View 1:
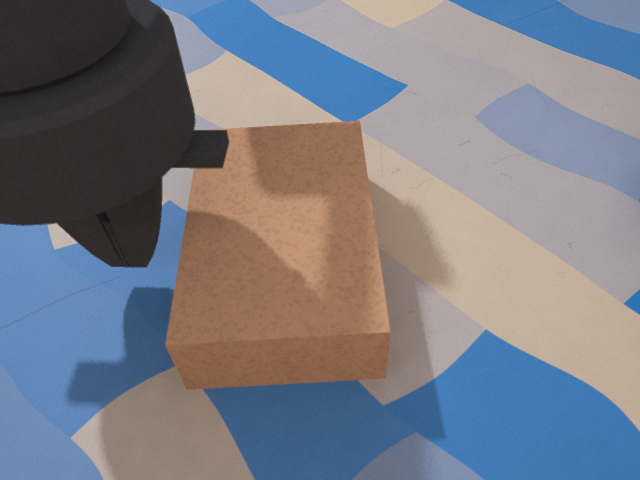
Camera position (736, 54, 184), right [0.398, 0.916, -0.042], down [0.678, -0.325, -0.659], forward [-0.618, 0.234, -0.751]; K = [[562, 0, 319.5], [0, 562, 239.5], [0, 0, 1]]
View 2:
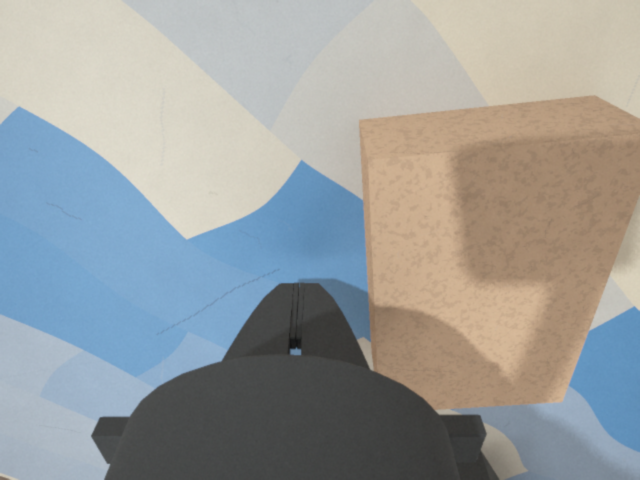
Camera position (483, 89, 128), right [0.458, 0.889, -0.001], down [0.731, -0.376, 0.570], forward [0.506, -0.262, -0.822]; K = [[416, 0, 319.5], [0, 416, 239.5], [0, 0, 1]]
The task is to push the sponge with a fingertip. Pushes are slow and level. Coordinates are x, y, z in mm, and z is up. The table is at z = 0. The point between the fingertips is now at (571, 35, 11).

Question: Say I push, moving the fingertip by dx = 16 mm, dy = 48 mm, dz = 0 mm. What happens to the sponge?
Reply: It slides along with almost no turn.

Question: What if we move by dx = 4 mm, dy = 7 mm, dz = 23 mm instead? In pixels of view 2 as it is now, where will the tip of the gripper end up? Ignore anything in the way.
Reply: (320, 334)

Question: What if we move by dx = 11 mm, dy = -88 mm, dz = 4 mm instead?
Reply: (134, 381)

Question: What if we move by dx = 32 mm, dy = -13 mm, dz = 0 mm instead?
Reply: (308, 349)

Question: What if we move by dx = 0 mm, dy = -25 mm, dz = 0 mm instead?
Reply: (244, 309)
